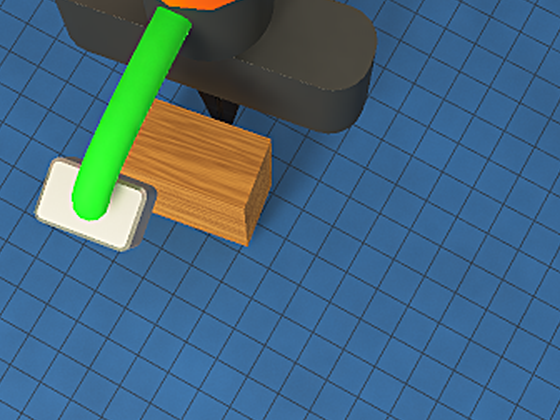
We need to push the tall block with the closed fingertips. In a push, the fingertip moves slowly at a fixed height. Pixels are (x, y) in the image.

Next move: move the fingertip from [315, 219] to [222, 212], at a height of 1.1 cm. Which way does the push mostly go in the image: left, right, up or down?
left

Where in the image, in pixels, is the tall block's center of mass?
[193, 172]

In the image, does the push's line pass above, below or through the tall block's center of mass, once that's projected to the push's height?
Below it

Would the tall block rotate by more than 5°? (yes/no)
yes
